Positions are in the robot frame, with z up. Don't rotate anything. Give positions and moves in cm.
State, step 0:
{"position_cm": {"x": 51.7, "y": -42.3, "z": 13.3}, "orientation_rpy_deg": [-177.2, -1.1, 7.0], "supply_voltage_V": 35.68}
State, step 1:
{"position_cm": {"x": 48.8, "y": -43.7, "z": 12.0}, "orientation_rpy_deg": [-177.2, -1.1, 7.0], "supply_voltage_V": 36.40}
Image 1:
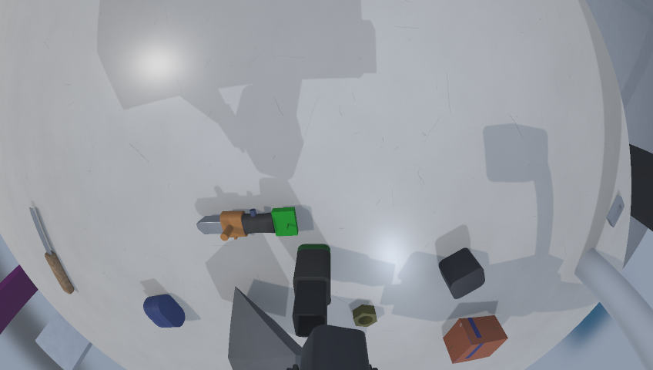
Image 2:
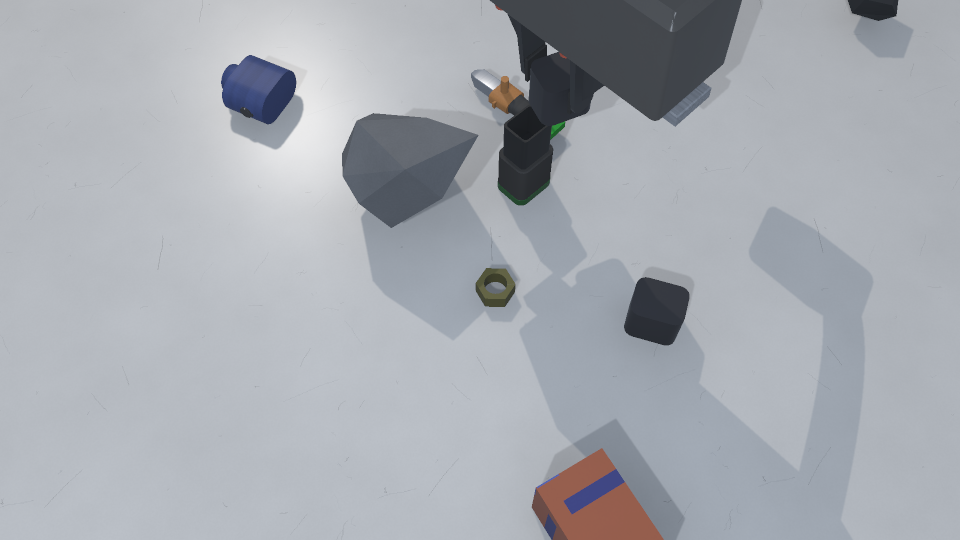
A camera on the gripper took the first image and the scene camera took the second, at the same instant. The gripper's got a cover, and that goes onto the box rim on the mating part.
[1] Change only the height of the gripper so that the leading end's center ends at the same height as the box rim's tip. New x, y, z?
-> {"x": 48.8, "y": -43.7, "z": 10.6}

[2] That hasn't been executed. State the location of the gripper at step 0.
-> {"x": 51.7, "y": -42.3, "z": 13.3}

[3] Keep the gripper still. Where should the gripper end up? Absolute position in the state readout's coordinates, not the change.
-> {"x": 48.8, "y": -43.7, "z": 12.0}
